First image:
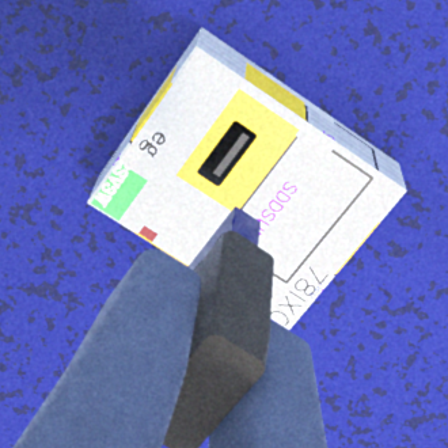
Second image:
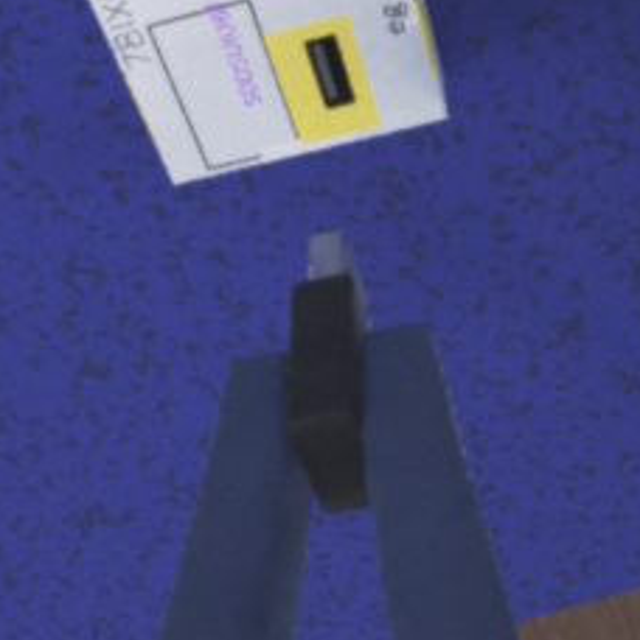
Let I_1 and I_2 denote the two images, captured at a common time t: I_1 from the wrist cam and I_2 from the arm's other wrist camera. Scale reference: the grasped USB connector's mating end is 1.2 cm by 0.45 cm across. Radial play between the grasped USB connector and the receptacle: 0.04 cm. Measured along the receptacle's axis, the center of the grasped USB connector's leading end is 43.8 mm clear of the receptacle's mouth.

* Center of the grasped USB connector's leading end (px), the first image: (224, 243)
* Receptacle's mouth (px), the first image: (226, 154)
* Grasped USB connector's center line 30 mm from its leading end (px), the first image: (204, 365)
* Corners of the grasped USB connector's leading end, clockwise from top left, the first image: (235, 204), (262, 221), (213, 281), (188, 265)
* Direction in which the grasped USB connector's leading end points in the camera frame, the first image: [0.06, -0.44, 0.90]
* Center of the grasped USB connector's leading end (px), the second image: (339, 268)
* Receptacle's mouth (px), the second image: (330, 72)
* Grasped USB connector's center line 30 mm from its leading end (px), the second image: (337, 426)
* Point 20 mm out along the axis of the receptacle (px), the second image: (330, 144)
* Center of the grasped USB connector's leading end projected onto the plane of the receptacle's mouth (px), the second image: (338, 93)
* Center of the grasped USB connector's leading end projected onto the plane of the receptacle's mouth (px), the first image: (237, 137)
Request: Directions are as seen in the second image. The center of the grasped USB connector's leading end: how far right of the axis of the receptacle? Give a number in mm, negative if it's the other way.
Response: 1.3
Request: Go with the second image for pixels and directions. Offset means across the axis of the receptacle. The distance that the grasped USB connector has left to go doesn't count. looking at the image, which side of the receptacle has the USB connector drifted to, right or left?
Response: right
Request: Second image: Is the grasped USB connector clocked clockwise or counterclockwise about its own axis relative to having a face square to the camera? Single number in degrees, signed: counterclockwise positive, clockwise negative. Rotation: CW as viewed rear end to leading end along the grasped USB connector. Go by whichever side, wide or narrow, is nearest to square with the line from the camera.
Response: 16
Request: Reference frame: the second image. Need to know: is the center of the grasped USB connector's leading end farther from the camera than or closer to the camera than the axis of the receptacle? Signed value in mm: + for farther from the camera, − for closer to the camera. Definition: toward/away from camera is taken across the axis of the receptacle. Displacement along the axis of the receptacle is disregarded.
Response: 3.6
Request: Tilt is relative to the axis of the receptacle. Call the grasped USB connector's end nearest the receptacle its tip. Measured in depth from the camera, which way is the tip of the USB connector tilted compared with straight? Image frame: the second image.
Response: Away from the camera
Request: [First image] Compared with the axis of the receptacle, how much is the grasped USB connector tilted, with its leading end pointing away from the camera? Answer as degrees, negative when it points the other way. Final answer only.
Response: -2
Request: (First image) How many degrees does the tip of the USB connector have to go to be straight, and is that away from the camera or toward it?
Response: 2°, away from the camera
